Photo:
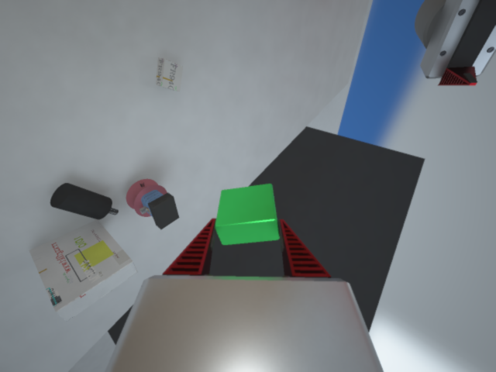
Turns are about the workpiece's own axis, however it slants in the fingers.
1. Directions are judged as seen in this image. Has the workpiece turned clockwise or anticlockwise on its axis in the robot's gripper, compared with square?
Anticlockwise

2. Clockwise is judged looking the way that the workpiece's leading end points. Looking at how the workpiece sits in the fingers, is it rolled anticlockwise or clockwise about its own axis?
Anticlockwise

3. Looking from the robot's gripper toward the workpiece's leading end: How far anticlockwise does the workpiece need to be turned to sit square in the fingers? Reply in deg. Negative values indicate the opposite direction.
-11

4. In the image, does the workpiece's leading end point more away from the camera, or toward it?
Away
